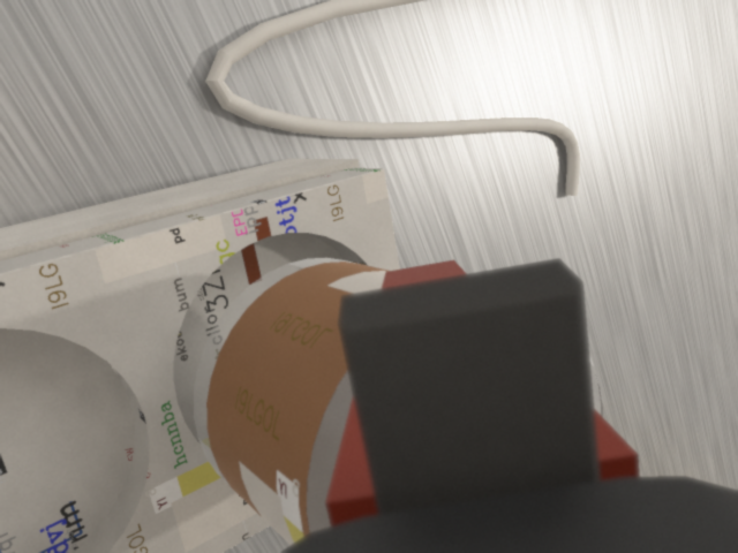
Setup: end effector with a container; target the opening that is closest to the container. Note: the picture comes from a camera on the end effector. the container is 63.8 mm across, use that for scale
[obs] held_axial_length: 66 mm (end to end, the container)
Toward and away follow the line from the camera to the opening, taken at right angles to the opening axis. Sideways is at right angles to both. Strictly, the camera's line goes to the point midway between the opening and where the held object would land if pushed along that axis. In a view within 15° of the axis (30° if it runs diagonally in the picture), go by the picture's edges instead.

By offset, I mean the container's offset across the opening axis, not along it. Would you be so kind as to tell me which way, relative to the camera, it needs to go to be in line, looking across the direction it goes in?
Away from the camera
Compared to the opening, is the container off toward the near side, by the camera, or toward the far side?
Toward the near side, 4 mm.
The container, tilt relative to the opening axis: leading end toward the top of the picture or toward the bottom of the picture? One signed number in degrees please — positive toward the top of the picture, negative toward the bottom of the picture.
0
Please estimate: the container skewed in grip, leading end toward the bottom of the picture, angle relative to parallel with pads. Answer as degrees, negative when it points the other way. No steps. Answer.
0
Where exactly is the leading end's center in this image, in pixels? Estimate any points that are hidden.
(310,379)
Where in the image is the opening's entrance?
(293,354)
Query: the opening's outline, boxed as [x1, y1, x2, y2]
[174, 233, 390, 472]
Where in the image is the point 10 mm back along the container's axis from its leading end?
(331,390)
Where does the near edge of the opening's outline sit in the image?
(192,301)
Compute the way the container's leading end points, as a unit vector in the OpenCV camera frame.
[-0.58, -0.15, 0.80]
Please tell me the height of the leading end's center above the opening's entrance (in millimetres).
18
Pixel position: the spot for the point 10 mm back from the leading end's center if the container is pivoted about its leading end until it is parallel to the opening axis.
(331,390)
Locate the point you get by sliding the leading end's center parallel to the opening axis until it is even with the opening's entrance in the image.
(276,362)
